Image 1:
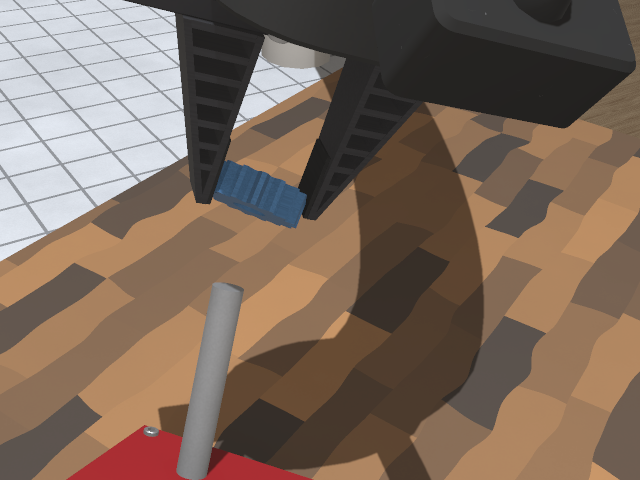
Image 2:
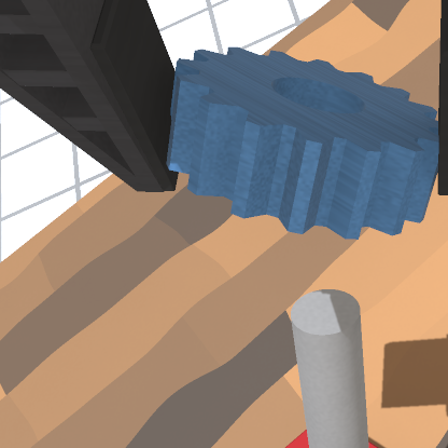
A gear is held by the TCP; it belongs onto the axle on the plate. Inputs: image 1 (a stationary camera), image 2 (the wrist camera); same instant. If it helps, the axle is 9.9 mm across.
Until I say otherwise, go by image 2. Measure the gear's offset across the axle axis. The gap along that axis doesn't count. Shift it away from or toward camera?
Away
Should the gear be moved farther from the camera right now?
Yes
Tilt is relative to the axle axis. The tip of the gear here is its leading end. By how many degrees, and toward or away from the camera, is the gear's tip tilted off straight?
7.9 degrees, toward the camera.
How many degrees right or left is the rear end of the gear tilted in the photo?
16.6° right.
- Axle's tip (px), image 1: x=228, y=287
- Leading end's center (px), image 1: x=249, y=209
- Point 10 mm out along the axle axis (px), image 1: x=234, y=255
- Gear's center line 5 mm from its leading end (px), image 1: x=255, y=194
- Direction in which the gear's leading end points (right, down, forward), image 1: [-0.36, 0.93, -0.11]
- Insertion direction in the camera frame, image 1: [-0.21, 0.96, 0.16]
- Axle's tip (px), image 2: x=325, y=311
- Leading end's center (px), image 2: x=302, y=175
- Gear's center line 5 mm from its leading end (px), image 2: x=310, y=135
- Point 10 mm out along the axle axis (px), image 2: x=319, y=255
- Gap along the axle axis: 25.8 mm
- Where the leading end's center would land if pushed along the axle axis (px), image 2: x=320, y=336
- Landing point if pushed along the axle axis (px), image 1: x=232, y=291
